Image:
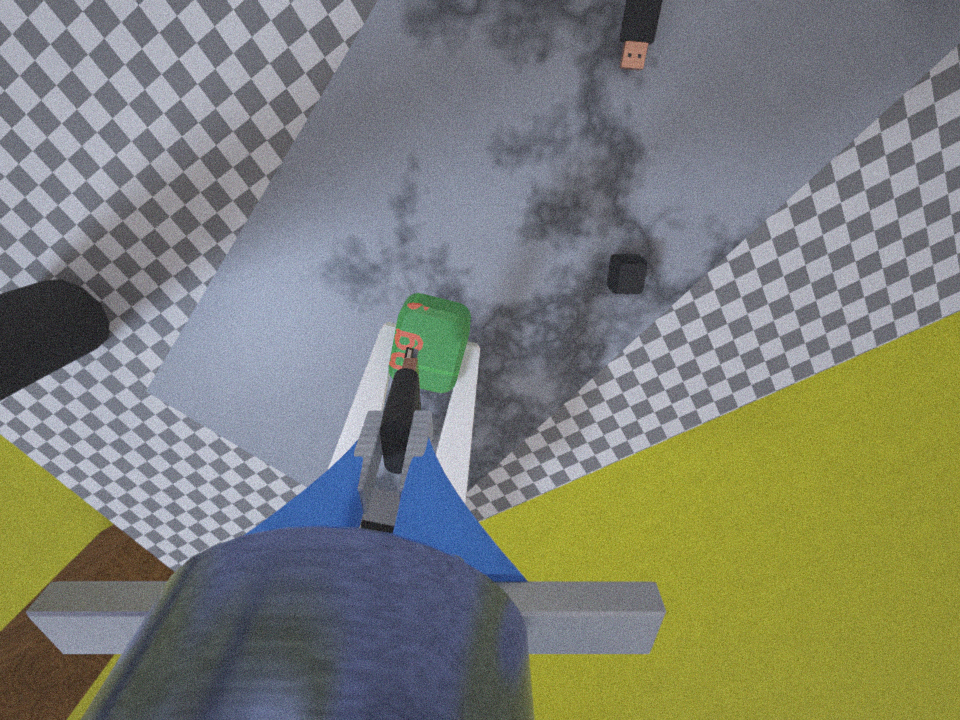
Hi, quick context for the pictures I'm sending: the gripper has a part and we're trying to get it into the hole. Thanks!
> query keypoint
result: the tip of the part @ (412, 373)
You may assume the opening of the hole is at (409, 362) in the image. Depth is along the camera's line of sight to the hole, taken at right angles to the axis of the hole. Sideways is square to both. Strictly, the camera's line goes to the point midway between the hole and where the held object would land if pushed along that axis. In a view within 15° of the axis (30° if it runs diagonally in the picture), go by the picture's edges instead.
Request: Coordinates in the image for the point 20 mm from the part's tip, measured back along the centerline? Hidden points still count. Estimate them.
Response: (404, 407)

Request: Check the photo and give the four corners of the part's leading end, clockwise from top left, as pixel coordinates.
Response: (404, 357), (417, 357), (420, 388), (406, 389)

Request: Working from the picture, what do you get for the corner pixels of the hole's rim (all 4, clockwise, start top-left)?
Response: (406, 346), (418, 349), (412, 377), (400, 374)

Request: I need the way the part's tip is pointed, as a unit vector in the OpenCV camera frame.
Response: [-0.02, -0.48, 0.88]

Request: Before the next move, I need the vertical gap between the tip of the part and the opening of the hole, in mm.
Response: 22.5

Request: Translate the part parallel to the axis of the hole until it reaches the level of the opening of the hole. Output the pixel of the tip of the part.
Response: (421, 346)

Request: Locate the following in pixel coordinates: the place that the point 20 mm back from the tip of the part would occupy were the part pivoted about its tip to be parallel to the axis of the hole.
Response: (402, 404)

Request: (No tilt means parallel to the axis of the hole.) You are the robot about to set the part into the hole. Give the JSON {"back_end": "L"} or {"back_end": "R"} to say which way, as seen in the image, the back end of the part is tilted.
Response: {"back_end": "R"}

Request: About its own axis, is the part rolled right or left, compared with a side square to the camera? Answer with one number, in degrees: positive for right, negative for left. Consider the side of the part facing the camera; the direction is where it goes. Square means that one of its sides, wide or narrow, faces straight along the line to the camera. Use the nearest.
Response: -15

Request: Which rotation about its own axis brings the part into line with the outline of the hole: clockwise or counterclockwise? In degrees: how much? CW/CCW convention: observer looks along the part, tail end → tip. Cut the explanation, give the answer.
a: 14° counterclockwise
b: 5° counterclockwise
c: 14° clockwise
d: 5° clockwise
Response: c

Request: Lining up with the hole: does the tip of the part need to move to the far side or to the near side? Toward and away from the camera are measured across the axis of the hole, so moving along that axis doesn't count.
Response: far side

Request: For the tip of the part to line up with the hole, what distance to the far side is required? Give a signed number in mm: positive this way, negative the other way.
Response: 7.8

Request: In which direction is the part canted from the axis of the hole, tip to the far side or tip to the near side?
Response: near side

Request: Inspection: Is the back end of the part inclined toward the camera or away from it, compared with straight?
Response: The back end is inclined 2° away from the camera.

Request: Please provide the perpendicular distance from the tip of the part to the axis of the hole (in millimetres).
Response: 8.1
